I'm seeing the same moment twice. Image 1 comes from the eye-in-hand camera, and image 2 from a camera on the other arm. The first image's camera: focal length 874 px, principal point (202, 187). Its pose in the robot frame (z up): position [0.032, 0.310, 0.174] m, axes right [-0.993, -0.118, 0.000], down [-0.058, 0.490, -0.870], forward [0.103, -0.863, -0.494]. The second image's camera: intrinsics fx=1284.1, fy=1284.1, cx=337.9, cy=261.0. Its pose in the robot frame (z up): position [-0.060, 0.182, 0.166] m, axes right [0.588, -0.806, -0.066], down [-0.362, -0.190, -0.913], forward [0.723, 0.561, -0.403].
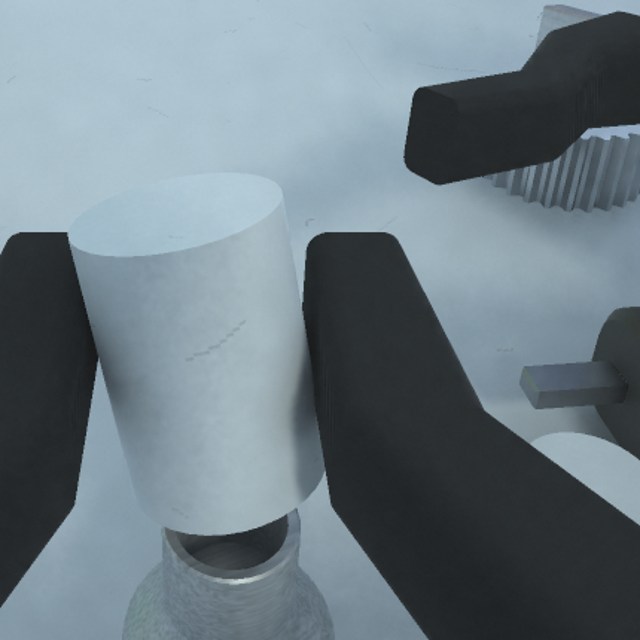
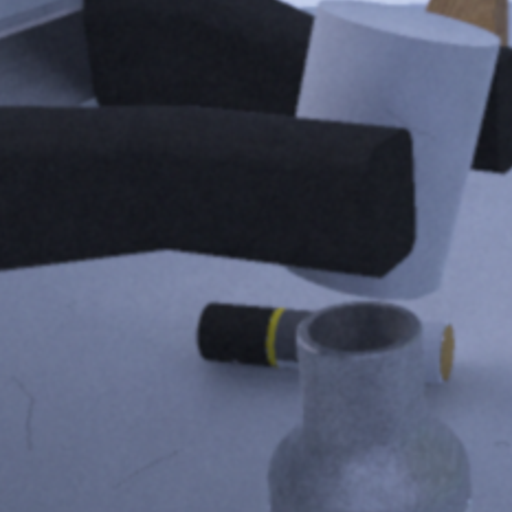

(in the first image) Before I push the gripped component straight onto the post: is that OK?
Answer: No. Tilt the gripped component's rear end 11 degrees to the right and 11 degrees toward the viewer, pivoting on its leading end. Then guide it straight on.
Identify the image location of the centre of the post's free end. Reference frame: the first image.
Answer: (231, 520)
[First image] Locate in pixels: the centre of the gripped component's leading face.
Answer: (229, 468)
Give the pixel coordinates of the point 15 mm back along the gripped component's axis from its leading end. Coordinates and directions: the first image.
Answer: (198, 322)
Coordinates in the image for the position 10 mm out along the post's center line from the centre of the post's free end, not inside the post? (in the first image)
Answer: (232, 443)
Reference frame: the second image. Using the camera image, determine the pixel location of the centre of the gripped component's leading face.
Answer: (356, 265)
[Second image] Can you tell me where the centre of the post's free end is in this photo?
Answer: (359, 327)
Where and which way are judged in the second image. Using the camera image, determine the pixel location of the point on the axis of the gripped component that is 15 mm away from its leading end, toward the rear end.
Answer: (387, 124)
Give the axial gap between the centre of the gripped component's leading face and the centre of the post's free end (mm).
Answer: 6.9 mm
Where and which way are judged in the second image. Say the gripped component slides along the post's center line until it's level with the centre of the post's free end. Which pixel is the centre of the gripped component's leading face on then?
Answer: (360, 326)
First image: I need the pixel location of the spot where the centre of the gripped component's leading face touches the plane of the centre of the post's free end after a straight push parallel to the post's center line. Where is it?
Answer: (228, 520)
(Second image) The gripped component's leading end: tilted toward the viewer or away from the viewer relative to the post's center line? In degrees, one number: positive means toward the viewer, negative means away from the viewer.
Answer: 4
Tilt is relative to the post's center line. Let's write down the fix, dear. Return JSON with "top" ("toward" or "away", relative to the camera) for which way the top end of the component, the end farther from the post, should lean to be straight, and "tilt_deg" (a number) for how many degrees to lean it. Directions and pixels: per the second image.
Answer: {"top": "toward", "tilt_deg": 4}
